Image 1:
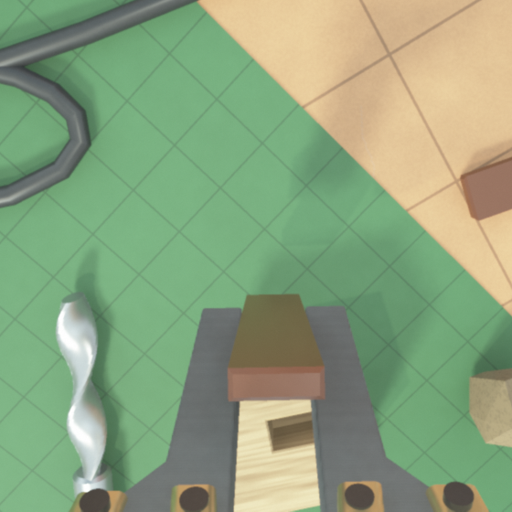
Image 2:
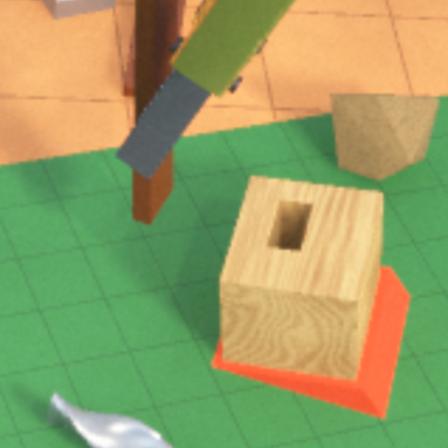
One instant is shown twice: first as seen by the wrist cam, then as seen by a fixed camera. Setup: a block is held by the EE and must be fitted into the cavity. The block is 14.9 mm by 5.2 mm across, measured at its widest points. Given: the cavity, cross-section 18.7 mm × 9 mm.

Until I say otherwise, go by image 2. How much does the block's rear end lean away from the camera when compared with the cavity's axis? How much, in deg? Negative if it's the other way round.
-1
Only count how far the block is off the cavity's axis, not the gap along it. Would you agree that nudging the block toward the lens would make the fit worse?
No
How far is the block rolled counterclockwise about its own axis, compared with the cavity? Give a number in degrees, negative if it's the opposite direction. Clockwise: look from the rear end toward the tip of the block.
-11
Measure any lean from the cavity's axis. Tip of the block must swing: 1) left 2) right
2
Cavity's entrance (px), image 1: [302, 429]
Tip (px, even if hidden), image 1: [272, 303]
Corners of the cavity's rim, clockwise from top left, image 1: [267, 421], [330, 407], [337, 438], [273, 451]
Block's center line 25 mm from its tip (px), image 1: [273, 318]
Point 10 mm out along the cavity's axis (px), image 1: [303, 440]
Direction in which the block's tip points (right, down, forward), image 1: [-0.01, -0.06, 1.00]
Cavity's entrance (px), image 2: [289, 223]
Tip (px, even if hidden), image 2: [152, 206]
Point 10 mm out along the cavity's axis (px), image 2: [289, 195]
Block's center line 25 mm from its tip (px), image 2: [154, 138]
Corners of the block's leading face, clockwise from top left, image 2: [156, 189], [168, 193], [148, 224], [136, 220]
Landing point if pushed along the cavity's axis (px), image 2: [152, 207]
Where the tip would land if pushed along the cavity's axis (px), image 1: [272, 302]
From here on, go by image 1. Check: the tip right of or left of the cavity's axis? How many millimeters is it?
8.4 mm left
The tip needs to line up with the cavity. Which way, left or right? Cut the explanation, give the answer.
Right
